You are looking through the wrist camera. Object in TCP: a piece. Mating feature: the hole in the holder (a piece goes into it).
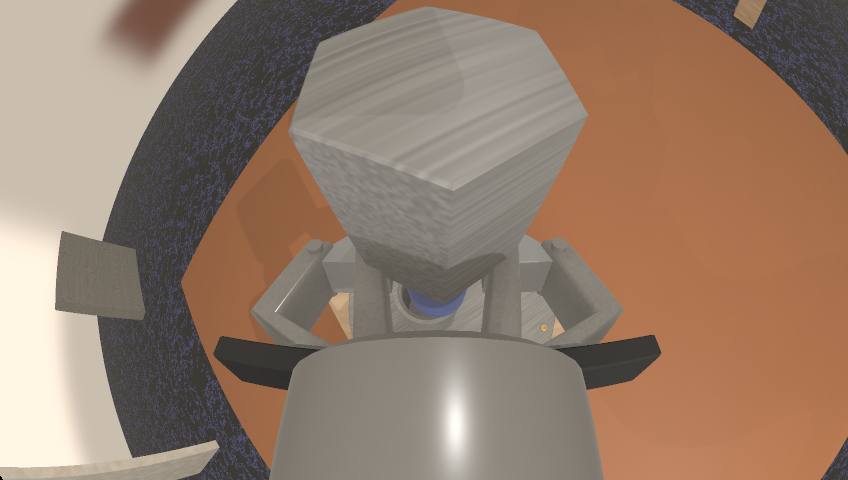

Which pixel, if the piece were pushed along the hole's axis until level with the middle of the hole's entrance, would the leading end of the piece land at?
(437, 297)
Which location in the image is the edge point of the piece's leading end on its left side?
(409, 290)
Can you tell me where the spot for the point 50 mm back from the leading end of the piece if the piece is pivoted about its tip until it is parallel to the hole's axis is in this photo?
(437, 248)
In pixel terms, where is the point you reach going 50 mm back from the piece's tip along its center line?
(437, 248)
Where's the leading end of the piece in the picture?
(437, 290)
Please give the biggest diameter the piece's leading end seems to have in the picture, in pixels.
56 px
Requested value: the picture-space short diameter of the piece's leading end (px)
53 px
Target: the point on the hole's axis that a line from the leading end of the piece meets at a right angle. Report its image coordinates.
(426, 281)
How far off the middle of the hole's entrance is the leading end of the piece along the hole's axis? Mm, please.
Hard to tell when looking along the axis: about 8 to 24 mm. A look from the side would help.
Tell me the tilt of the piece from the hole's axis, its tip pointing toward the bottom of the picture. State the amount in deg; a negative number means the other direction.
0
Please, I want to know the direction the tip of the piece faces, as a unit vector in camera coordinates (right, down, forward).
[0.03, 0.42, 0.91]
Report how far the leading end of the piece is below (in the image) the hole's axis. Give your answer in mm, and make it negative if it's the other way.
4.0
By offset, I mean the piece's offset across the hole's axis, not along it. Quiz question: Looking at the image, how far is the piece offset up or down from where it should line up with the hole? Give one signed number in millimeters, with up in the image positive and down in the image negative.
-4.0 mm
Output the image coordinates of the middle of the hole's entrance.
(427, 290)
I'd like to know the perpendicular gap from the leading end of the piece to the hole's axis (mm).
6.5 mm
